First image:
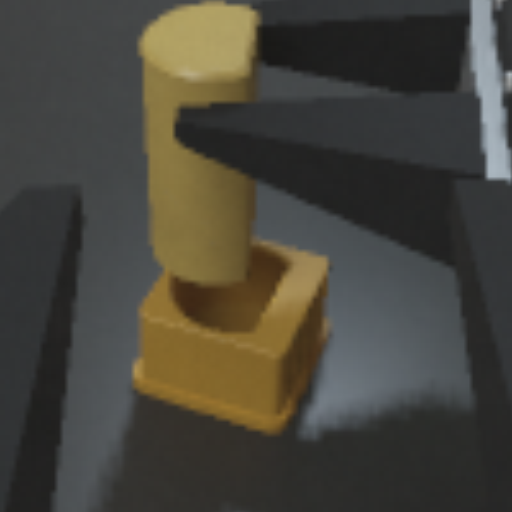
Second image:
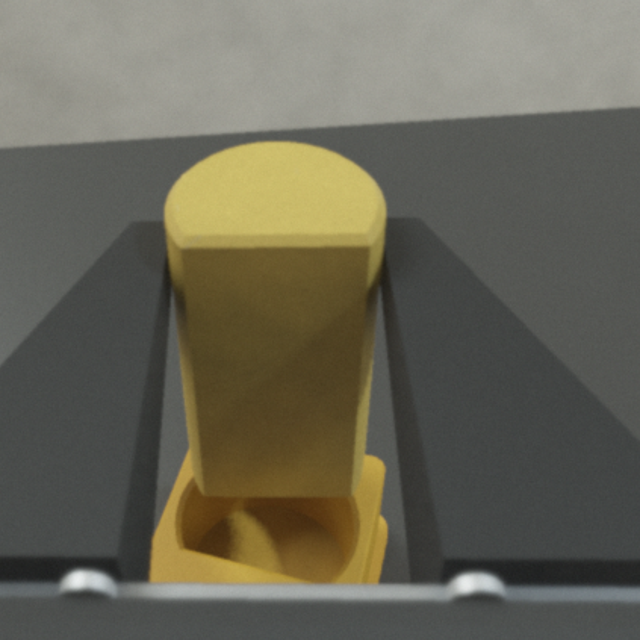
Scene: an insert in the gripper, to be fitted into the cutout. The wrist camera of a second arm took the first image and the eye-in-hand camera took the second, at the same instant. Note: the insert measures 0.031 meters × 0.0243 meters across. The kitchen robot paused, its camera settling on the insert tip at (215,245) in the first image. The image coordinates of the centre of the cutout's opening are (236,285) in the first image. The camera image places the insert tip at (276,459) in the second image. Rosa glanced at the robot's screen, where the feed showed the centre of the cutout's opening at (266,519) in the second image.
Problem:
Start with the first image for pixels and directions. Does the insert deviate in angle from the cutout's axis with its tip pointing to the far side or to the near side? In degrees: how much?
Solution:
0°

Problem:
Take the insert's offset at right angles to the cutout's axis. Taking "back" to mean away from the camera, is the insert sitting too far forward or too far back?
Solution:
too far back

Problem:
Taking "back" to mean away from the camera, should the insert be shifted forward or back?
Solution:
forward

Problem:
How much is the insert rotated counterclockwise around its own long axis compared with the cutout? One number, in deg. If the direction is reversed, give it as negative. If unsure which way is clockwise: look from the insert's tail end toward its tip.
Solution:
15

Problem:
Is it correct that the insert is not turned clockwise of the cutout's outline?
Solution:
Yes
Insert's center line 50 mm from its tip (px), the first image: (213,72)
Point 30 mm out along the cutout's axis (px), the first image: (240,190)
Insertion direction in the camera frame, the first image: [-0.01, 0.77, 0.64]
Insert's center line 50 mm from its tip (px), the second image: (274,248)
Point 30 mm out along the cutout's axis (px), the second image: (264,418)
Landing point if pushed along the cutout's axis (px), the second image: (277,492)
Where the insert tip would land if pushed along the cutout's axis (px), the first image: (214,277)
